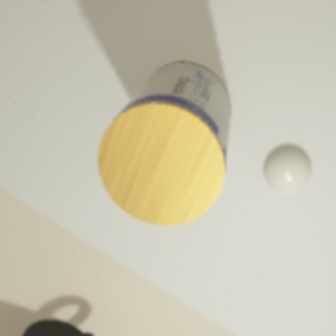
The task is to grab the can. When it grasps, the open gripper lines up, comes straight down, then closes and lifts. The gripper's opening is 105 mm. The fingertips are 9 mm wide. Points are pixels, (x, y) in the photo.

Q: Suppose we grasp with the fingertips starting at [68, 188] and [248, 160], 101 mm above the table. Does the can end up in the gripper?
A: Yes.
